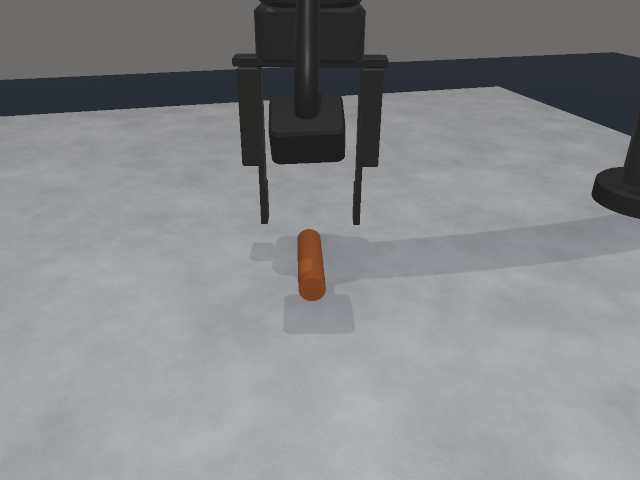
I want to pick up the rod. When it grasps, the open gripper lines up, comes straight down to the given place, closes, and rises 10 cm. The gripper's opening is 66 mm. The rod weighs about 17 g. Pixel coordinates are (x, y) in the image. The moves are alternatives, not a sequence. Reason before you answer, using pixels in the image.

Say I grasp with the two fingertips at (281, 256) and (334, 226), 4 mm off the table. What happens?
Way in: clear.
The fingers overlap it by 14 mm from their tips.
They only catch its edge, so the first finger pushes it aside.
Answer: A finger catches its edge, and pushes it aside.

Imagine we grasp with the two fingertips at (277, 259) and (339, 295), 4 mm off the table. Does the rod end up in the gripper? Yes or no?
Way in: clear.
The fingers overlap it by 14 mm from their tips.
Width at the pads: 36 mm
Once gripped, the pads press on it head-on.
Weight: about 17 g
Center of mass: (310, 262), 15 mm horizontally from the middle of where it's gripped
The pads can hold that.
Answer: Yes
